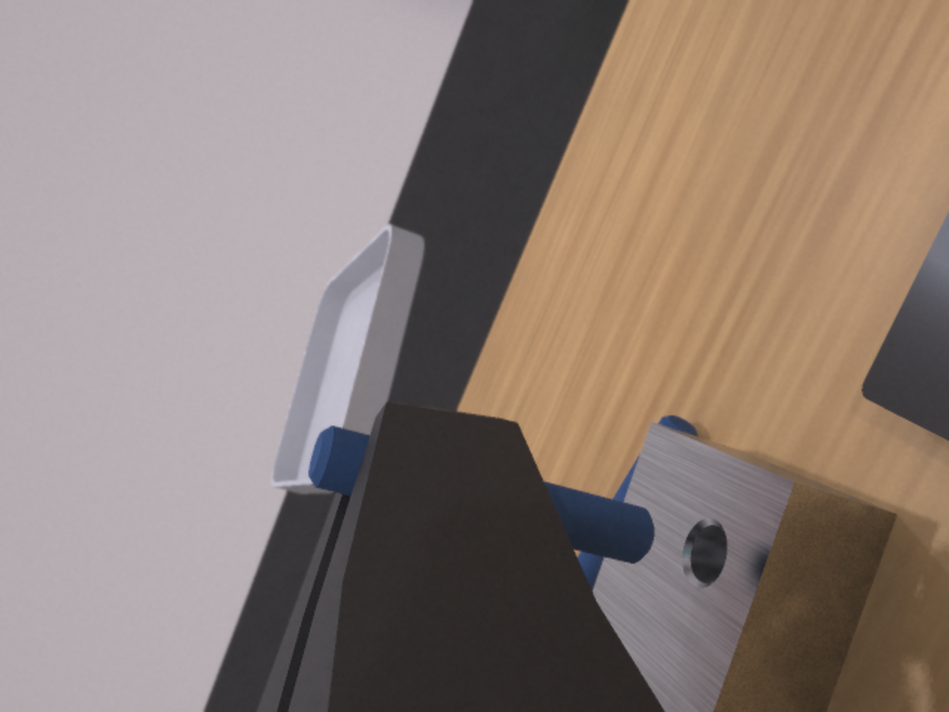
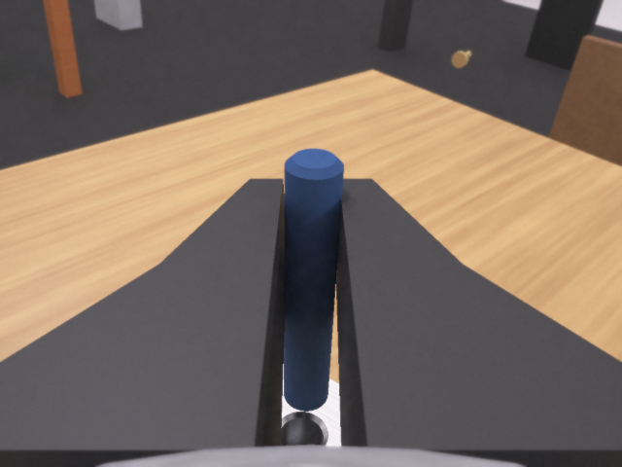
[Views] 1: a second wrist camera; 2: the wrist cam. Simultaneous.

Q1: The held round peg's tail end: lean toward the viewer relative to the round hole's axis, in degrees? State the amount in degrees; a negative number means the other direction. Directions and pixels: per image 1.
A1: -2.8
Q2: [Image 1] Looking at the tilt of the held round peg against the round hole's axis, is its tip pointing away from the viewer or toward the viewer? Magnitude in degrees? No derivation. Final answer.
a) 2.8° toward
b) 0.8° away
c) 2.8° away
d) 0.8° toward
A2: a
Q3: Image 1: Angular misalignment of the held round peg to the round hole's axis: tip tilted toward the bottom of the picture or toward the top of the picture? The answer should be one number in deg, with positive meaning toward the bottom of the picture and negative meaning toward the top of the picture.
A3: -0.7
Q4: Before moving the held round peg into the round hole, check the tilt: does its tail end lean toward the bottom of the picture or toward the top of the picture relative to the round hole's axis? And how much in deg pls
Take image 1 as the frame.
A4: 0.7° down
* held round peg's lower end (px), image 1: (643, 536)
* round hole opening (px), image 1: (704, 552)
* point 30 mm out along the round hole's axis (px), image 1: (519, 503)
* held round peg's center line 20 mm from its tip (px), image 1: (512, 503)
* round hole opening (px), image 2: (302, 433)
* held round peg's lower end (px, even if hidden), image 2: (305, 396)
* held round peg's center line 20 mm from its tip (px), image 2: (308, 312)
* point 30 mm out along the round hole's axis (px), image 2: (315, 315)
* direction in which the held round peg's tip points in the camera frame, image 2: [-0.03, 0.83, 0.56]
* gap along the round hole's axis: 10.4 mm
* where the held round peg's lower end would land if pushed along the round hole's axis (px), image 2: (301, 433)
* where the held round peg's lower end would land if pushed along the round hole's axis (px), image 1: (703, 552)
